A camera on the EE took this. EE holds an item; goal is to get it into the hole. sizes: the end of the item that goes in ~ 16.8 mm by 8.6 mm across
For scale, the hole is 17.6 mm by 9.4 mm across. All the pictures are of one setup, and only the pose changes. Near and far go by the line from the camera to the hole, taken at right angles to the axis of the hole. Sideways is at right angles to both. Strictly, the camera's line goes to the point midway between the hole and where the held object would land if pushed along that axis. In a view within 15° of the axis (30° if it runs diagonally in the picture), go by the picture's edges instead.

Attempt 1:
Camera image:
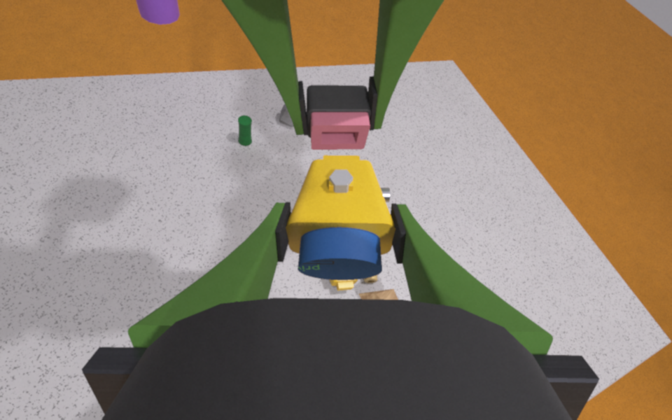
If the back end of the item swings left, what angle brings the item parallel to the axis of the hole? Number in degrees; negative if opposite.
-4.6
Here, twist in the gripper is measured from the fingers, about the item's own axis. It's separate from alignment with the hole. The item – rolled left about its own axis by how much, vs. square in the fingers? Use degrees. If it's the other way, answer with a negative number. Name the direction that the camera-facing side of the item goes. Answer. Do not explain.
0.0
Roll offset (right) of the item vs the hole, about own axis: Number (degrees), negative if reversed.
-4.7
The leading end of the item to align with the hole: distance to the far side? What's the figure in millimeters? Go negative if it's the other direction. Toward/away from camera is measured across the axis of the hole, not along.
-1.8
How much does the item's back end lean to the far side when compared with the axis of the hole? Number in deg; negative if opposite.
-11.8
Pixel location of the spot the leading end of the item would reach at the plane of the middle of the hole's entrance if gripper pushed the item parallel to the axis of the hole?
[339, 140]

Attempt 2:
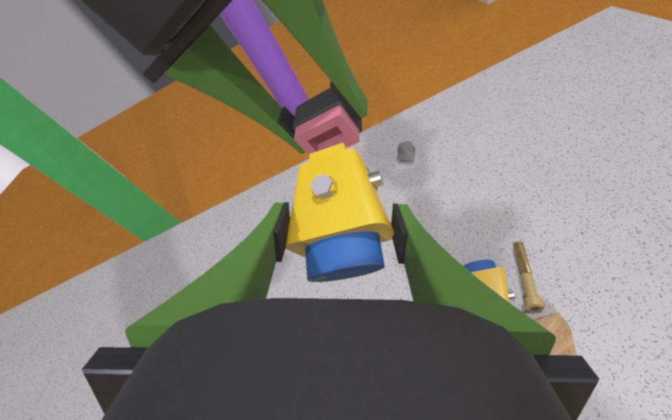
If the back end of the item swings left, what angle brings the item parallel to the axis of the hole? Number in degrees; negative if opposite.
8.4
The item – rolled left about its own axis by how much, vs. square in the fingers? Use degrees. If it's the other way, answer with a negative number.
22.0
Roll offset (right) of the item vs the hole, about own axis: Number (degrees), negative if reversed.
9.7
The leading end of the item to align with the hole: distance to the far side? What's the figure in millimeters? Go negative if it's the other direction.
3.7
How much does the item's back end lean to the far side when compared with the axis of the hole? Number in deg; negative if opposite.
11.7
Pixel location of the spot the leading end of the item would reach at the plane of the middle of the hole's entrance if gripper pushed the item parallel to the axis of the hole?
[330, 134]

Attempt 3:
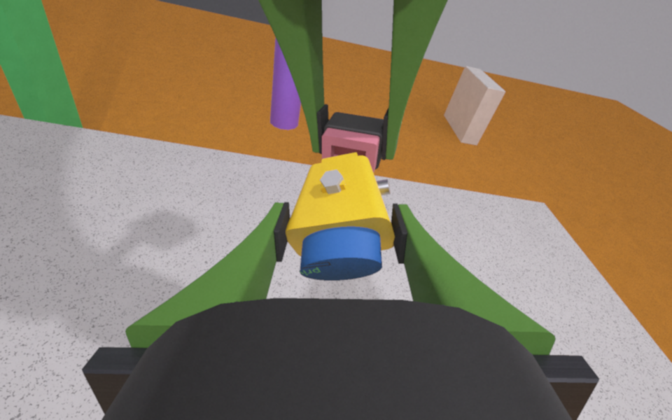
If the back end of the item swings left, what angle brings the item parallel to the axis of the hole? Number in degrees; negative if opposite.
17.9
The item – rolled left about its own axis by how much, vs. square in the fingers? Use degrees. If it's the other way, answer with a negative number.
15.7
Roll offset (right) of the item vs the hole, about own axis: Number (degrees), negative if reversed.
-15.7
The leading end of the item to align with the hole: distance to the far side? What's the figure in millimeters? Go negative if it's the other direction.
1.8
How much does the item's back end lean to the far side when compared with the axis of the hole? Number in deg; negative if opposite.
6.2
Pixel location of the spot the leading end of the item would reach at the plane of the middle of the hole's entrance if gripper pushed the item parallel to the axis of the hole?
[346, 152]

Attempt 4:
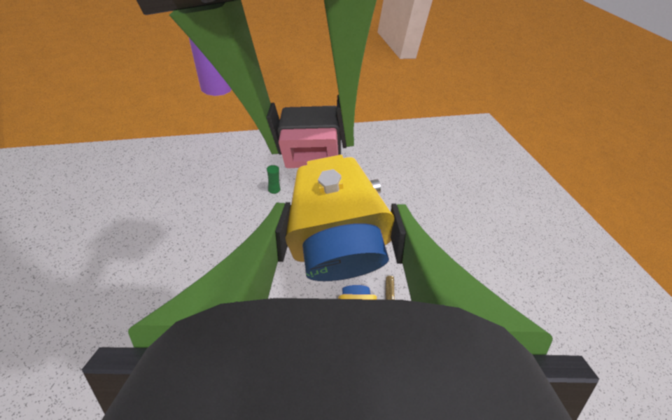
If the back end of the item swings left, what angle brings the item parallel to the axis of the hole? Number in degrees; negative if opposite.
10.4
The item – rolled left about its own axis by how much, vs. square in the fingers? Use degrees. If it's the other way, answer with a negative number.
6.0
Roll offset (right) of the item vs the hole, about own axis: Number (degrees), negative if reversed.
-3.0
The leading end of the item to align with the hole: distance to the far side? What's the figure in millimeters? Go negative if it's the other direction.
1.3
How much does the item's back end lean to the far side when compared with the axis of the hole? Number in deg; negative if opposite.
-3.3
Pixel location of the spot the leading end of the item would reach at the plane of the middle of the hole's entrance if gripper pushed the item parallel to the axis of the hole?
[326, 153]

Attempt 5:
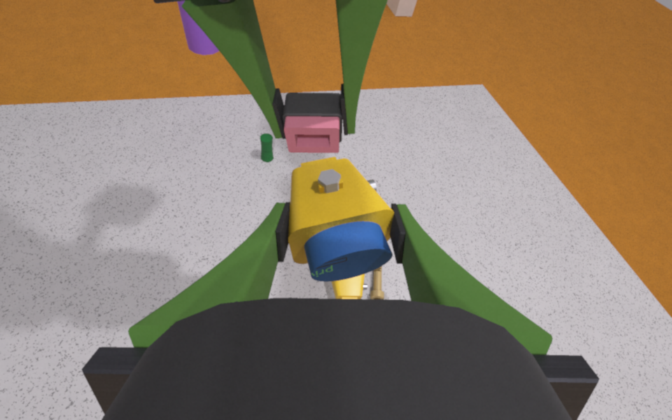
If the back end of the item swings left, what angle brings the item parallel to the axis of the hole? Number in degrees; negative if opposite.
15.0
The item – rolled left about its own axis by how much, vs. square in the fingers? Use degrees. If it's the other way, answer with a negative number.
1.5
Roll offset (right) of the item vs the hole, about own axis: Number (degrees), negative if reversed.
0.0
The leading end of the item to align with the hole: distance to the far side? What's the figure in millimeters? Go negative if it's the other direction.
3.6
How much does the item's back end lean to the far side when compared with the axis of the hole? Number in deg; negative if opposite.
-11.9
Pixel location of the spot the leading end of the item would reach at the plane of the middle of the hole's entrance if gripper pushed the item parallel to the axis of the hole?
[320, 136]

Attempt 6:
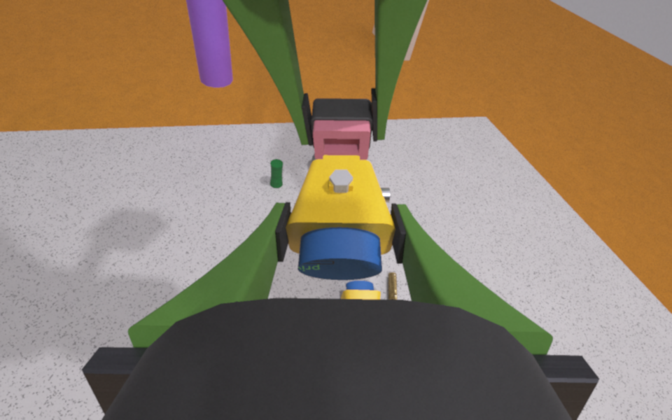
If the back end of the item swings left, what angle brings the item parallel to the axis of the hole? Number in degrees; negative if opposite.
0.0
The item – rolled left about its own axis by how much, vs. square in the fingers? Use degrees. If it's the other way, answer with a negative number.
0.0
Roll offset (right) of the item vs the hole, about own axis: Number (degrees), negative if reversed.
0.0
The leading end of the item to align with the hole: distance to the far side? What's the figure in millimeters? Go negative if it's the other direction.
0.0
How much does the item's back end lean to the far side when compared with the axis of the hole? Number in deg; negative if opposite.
0.0
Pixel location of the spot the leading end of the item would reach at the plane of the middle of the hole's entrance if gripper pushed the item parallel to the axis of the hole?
[341, 146]

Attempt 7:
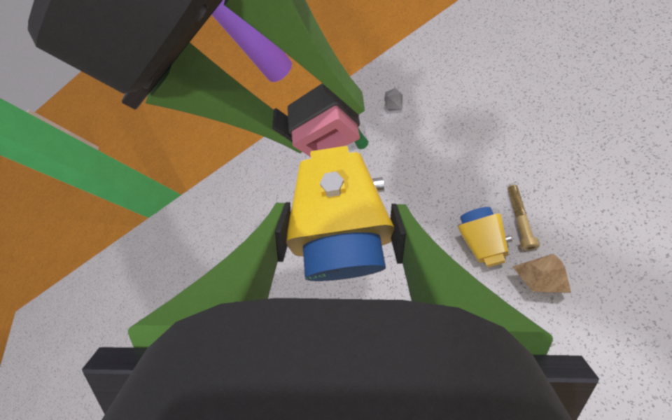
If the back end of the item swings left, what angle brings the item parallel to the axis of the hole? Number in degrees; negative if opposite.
0.0
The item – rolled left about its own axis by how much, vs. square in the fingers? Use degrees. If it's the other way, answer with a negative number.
5.6
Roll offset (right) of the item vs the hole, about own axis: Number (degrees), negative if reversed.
29.3
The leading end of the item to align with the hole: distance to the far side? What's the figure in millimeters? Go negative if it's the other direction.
2.2
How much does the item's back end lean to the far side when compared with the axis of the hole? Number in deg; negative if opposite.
0.0
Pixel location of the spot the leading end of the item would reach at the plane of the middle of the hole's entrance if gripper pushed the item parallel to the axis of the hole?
[328, 138]

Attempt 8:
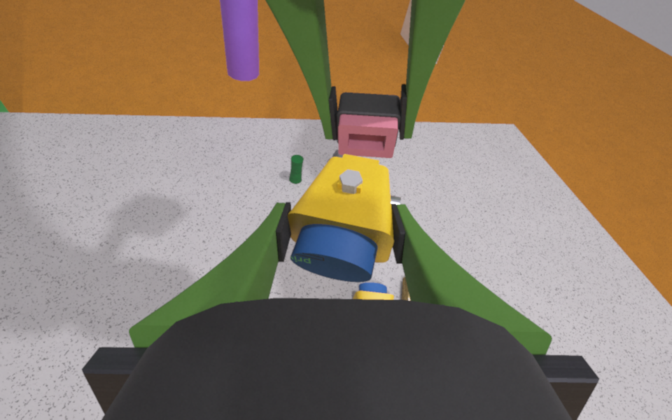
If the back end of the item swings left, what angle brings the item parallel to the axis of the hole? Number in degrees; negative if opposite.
-8.7
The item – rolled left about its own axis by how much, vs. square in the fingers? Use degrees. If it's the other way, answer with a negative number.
0.0
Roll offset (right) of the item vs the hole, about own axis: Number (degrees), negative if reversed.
0.0
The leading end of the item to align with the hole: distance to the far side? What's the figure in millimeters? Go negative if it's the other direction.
-4.4
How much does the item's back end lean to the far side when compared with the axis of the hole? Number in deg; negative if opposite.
-0.2
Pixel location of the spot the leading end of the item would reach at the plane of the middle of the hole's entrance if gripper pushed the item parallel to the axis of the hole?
[362, 148]
